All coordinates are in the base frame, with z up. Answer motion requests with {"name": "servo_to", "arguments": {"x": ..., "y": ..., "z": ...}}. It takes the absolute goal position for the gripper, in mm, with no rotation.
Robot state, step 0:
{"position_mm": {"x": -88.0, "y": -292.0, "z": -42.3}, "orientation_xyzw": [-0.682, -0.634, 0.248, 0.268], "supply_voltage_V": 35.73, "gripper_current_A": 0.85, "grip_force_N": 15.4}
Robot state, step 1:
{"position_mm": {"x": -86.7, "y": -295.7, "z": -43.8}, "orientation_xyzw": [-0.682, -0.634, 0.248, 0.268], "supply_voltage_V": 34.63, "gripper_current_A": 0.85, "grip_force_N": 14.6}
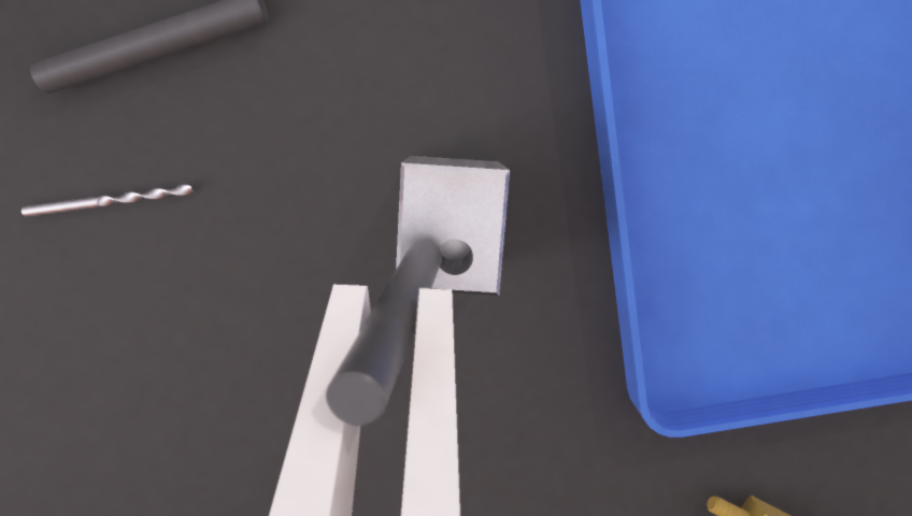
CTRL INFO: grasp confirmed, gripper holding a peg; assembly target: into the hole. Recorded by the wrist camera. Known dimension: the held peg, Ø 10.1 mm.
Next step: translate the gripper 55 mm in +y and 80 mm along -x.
{"name": "servo_to", "arguments": {"x": -166.7, "y": -240.7, "z": -43.8}}
